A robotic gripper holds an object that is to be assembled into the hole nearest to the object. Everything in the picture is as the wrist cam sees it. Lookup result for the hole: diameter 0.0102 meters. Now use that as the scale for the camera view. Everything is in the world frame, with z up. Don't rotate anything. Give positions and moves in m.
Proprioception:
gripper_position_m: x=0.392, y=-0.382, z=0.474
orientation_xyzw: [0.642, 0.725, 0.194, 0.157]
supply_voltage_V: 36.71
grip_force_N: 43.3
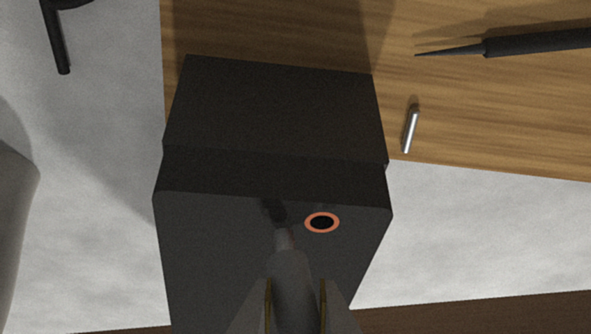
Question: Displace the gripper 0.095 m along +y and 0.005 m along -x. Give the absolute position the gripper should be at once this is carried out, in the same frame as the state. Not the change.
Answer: x=0.387, y=-0.287, z=0.474
